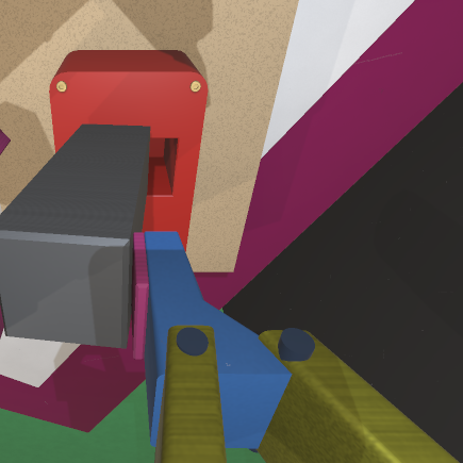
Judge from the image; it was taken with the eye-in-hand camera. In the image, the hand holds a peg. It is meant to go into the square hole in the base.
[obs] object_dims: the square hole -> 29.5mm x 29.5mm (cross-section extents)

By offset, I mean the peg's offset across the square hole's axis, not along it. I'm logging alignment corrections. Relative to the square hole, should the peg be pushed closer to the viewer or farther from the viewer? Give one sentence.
It should be pushed farther from the viewer.
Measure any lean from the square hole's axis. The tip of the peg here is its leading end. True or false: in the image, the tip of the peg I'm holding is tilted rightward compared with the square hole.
True
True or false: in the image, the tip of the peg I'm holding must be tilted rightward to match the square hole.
False
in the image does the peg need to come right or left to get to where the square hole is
right
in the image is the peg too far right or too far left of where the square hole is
too far left
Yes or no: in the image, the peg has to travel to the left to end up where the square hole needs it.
No
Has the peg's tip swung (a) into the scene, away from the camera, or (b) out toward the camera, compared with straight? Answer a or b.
a
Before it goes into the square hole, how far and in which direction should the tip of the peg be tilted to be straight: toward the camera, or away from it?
8° toward the camera
